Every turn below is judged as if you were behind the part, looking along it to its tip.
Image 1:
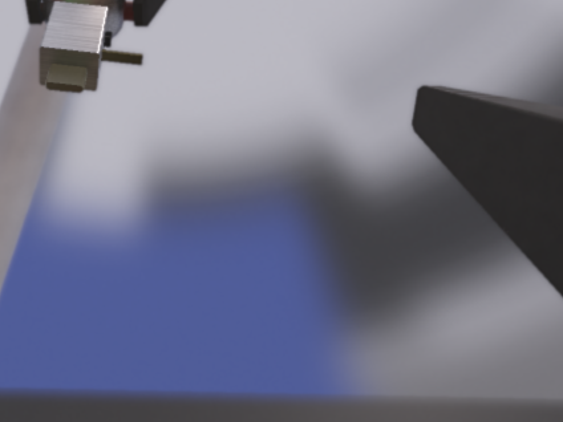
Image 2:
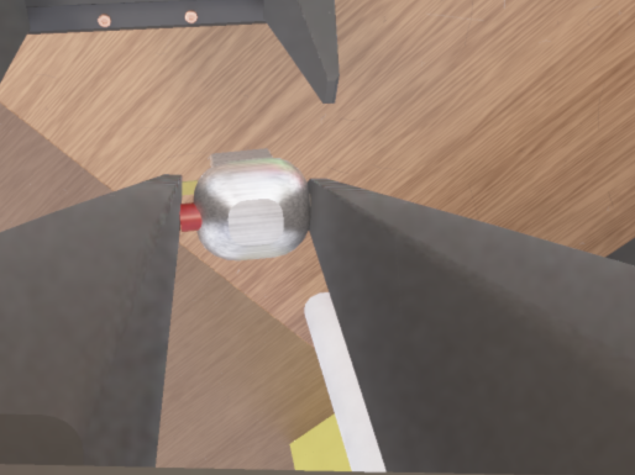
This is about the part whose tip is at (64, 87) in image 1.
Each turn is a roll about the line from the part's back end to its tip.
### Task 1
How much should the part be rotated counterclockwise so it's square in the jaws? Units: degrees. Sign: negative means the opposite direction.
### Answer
-7
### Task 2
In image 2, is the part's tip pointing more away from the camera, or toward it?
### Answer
away
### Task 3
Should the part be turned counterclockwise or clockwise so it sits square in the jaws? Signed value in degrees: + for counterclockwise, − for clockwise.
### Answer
-7
